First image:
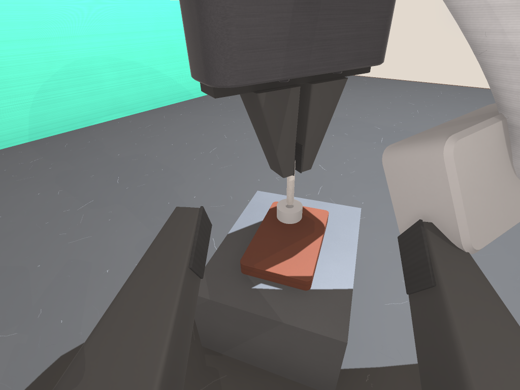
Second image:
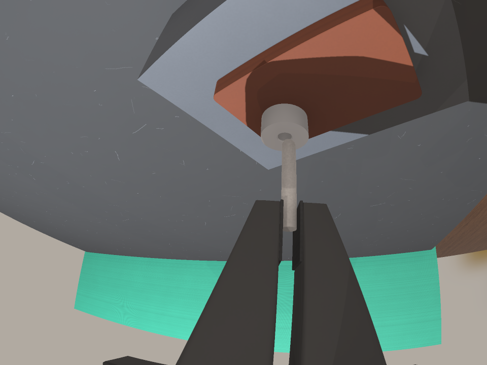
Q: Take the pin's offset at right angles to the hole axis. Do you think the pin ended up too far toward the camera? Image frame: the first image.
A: Yes

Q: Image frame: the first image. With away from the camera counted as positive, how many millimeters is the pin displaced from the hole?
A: -2.5 mm

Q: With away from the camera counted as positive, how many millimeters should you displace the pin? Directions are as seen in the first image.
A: 2.5 mm
